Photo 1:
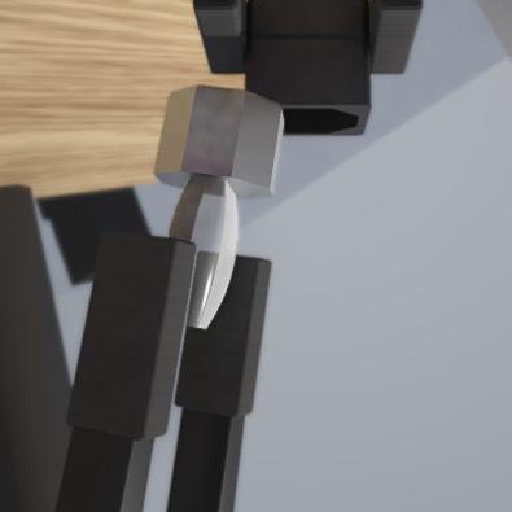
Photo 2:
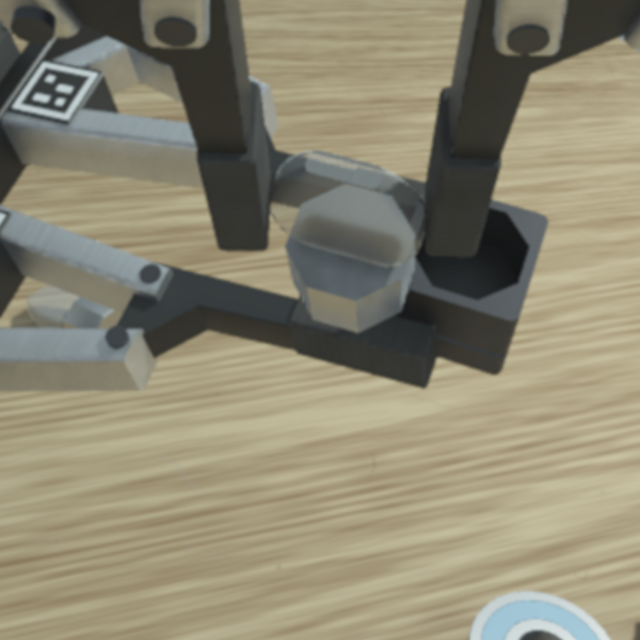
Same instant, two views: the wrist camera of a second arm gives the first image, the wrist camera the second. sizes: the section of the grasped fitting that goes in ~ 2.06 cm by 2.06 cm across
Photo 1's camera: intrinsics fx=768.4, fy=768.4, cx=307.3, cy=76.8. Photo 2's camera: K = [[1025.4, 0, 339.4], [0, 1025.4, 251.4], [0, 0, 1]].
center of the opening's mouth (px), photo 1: (307, 121)
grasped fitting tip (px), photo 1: (228, 103)
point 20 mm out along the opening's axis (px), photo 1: (307, 218)
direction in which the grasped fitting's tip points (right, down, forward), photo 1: [0.13, -0.94, 0.32]
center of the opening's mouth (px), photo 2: (470, 248)
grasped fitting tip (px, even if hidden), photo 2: (353, 278)
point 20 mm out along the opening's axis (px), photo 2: (484, 185)
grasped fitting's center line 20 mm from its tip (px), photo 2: (349, 228)
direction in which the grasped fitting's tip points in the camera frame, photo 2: [0.05, 0.43, 0.90]
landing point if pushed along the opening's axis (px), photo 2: (353, 282)
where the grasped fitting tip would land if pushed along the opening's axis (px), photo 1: (228, 96)

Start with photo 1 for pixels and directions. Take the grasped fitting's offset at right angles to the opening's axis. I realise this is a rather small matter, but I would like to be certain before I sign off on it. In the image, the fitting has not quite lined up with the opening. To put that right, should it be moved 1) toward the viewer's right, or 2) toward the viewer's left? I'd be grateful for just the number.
1

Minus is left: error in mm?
-16 mm

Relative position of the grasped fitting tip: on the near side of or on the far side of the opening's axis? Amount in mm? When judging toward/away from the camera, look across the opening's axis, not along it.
18 mm to the near side

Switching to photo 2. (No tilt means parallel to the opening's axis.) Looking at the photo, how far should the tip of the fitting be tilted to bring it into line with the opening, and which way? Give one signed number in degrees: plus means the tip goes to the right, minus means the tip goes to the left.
-2°

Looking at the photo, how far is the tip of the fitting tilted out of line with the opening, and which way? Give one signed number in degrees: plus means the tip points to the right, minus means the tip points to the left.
2°
